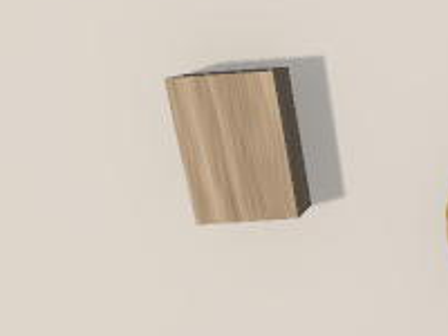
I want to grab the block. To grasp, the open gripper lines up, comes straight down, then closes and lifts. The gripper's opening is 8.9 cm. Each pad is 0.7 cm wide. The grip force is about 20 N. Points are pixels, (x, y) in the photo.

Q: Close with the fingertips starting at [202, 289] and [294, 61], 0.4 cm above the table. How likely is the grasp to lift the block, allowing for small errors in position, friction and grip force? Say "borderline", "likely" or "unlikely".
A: borderline
